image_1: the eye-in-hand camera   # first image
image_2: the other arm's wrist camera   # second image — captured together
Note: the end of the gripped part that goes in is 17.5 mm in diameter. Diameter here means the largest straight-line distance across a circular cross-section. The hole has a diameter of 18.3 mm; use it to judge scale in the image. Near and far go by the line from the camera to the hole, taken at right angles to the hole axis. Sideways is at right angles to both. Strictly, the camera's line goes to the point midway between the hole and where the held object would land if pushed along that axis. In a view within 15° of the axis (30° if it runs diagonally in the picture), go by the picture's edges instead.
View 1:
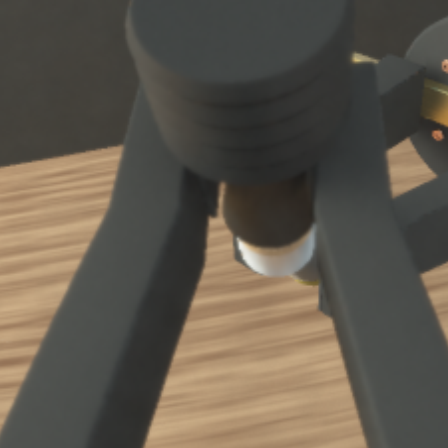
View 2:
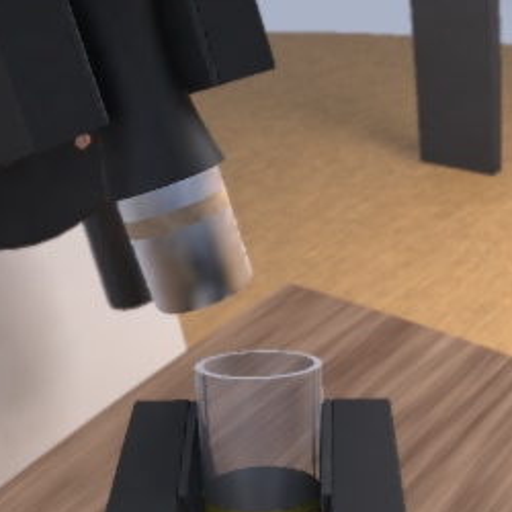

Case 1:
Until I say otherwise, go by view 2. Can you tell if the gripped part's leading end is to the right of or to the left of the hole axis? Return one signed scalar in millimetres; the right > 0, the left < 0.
-9
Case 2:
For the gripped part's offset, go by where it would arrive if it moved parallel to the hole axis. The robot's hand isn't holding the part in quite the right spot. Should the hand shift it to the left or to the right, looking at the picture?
It should shift it to the right.
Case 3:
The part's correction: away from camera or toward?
Toward the camera.
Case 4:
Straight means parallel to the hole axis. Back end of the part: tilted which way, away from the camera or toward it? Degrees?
Toward the camera, 11°
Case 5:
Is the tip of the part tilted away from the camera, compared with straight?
Yes
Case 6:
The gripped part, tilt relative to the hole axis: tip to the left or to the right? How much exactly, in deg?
16° right
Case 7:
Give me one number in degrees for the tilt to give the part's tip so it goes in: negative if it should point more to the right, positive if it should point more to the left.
+16°
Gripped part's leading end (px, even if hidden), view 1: (277, 243)
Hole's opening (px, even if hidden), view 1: (281, 218)
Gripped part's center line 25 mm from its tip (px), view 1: (269, 194)
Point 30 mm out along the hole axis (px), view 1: (229, 167)
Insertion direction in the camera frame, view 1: [0.32, 0.48, 0.82]
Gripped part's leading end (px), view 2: (204, 292)
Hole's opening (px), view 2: (258, 363)
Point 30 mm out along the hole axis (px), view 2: (254, 178)
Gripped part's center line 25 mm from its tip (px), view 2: (157, 155)
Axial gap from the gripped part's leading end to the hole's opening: 11 mm
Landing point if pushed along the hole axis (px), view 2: (207, 354)
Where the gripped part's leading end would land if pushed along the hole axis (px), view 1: (295, 258)
